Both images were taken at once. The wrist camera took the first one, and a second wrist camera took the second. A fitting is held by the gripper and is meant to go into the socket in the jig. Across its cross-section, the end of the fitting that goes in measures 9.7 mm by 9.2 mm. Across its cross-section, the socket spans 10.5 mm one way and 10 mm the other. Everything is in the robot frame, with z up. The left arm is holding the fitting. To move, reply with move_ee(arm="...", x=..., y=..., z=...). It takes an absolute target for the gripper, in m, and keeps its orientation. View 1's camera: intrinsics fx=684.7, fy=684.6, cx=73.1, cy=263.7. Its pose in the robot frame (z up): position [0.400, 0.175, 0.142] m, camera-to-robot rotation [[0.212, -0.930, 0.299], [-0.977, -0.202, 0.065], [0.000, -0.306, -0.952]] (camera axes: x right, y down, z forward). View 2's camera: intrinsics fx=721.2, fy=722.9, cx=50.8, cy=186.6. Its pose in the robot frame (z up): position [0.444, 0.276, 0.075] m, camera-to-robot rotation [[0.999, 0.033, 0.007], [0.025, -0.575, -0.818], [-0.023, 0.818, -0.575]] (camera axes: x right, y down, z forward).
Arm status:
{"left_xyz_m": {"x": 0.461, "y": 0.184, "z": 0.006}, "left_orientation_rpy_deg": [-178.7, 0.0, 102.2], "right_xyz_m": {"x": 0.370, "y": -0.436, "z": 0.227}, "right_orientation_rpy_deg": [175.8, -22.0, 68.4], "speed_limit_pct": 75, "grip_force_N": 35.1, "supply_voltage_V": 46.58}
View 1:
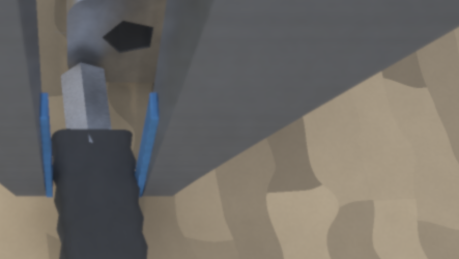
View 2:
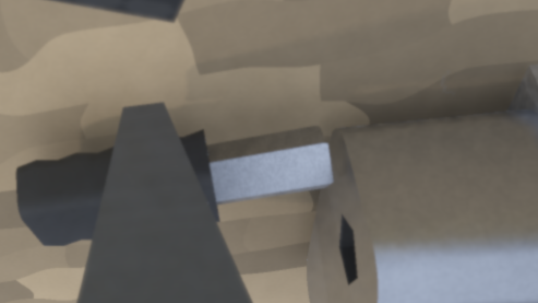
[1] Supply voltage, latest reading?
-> 46.58 V

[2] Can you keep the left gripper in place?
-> move_ee(arm="left", x=0.461, y=0.184, z=0.006)
